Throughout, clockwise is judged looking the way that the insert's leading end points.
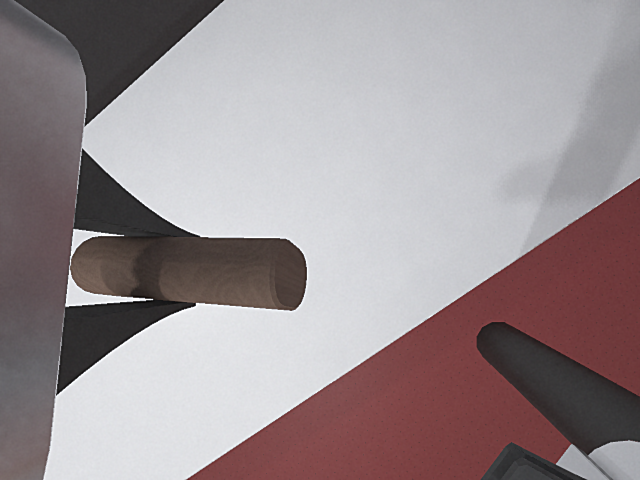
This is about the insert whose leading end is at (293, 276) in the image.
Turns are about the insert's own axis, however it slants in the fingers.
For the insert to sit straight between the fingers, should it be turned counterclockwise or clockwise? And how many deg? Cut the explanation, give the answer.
clockwise, 10°

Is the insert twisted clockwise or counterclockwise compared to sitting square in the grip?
counterclockwise
